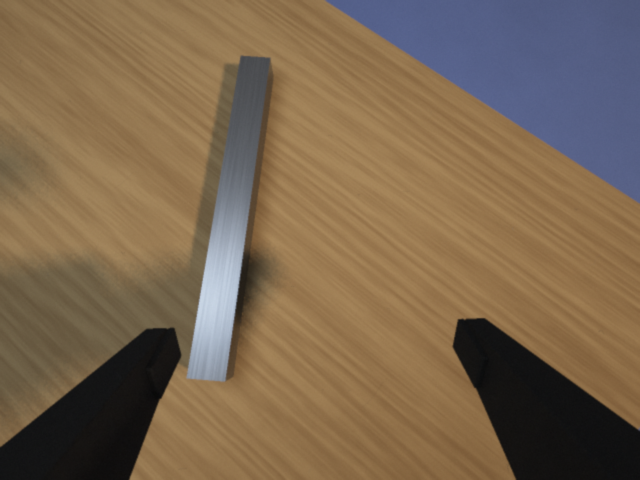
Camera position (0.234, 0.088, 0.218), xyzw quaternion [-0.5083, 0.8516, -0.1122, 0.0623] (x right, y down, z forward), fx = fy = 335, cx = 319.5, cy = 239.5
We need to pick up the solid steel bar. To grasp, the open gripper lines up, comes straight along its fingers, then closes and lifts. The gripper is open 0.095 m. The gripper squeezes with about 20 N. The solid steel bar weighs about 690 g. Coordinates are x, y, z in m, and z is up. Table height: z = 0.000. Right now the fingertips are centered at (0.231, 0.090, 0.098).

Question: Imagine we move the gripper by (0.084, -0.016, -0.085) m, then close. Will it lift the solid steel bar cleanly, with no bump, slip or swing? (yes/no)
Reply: yes

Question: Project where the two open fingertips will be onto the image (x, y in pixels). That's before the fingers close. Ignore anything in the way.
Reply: (204, 205) and (351, 201)

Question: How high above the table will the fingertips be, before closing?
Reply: 0.013 m

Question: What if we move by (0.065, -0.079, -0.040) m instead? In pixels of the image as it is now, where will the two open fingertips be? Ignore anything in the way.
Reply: (300, 151) and (478, 147)

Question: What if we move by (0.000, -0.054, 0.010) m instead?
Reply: (317, 262) and (597, 254)

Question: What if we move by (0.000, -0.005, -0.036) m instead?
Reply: (221, 332) and (432, 325)

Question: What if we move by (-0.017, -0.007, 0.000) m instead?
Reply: (216, 378) and (499, 369)

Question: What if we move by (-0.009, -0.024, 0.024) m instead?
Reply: (237, 333) and (577, 322)

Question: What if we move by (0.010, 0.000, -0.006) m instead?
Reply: (174, 316) and (433, 308)

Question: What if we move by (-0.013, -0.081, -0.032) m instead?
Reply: (382, 276) and (587, 270)

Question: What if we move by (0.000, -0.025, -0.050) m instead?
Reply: (266, 312) and (456, 306)
